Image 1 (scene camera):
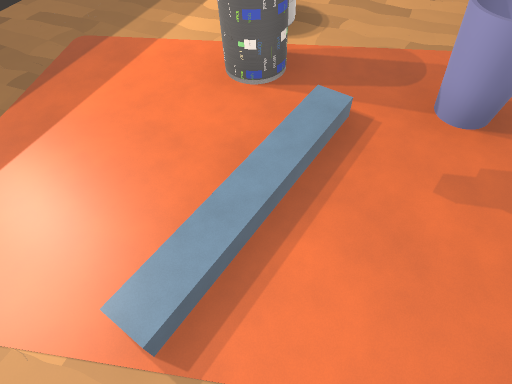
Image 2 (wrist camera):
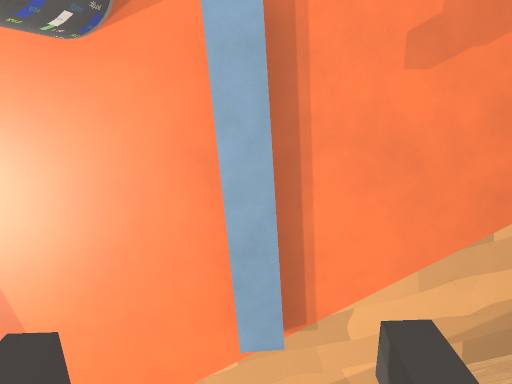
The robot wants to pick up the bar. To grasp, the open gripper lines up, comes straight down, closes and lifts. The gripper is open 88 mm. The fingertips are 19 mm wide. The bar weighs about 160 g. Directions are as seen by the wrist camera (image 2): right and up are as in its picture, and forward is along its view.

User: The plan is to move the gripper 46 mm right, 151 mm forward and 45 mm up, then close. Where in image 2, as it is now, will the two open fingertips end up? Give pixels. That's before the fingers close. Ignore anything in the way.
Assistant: (244, 194) and (366, 190)

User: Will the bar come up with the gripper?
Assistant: No.

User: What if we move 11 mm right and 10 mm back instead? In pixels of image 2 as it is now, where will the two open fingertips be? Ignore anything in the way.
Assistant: (89, 374) and (433, 362)
